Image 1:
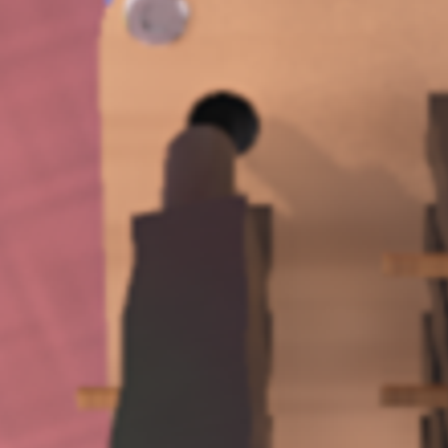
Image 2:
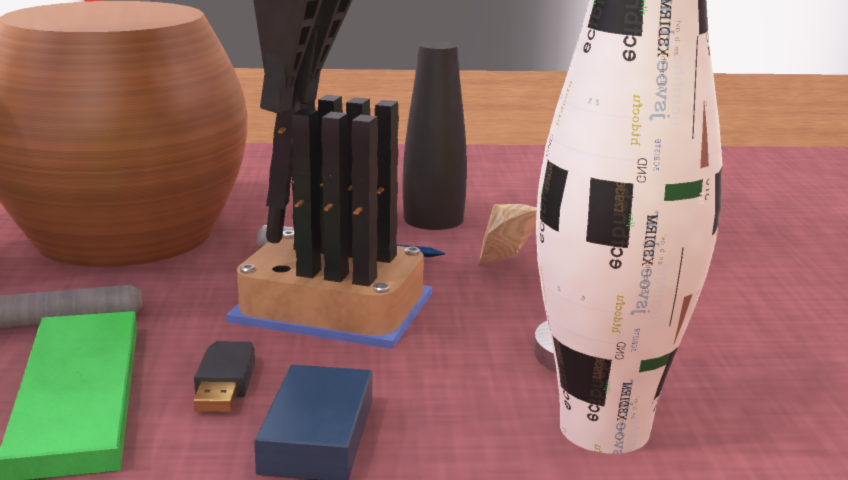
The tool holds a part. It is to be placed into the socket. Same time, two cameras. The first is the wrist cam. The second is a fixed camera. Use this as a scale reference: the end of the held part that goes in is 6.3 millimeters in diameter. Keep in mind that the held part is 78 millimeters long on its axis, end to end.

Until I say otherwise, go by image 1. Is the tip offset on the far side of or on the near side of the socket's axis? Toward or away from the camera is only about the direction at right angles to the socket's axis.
Near side
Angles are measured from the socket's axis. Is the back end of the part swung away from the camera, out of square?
Yes
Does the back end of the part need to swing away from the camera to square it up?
No
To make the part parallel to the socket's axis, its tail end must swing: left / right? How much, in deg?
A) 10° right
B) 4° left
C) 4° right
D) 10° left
B
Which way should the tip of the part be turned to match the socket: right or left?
Right
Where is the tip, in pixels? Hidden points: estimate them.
[200, 148]
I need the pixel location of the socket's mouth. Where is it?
[223, 125]
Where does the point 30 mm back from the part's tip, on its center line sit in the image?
[195, 350]
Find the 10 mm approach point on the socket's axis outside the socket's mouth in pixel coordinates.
[216, 165]
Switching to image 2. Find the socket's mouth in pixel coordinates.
[281, 268]
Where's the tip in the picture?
[273, 241]
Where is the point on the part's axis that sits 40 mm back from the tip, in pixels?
[284, 140]
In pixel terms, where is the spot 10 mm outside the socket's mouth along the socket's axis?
[280, 244]
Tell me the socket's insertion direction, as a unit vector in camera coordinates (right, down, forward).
[-0.02, 0.93, 0.37]
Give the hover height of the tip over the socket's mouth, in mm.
11.7 mm
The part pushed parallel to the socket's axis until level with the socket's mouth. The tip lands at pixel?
[274, 269]
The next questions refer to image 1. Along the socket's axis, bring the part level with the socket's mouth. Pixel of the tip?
[209, 103]
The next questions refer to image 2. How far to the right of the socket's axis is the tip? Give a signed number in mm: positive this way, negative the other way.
-2.6
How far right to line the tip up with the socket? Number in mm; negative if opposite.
2.6
